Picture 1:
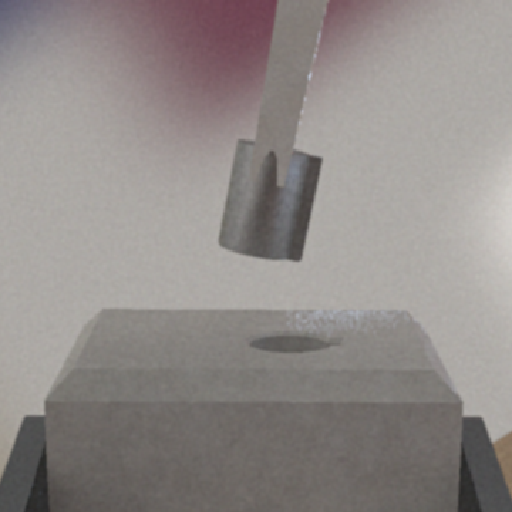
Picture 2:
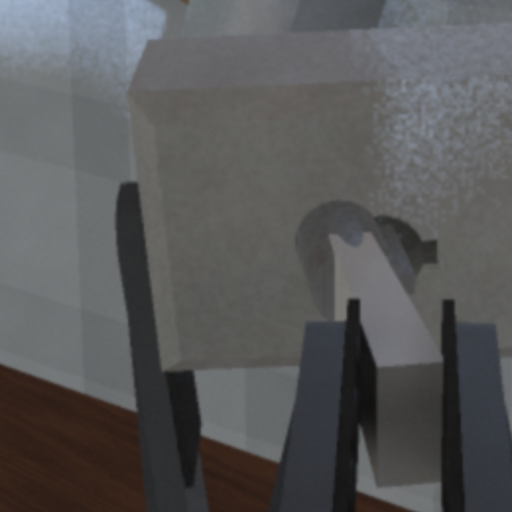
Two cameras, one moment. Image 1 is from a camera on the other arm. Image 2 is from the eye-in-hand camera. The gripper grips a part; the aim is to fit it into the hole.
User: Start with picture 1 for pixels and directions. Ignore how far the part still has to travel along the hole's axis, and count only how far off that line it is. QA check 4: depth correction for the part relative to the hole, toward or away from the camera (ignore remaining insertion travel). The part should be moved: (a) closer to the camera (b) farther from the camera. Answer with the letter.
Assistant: a
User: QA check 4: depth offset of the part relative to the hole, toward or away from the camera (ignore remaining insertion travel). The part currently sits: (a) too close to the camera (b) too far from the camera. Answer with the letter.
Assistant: b
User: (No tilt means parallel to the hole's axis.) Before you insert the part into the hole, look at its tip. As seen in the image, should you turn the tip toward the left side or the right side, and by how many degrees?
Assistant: The right side, 11 degrees
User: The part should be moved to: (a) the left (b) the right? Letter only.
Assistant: b
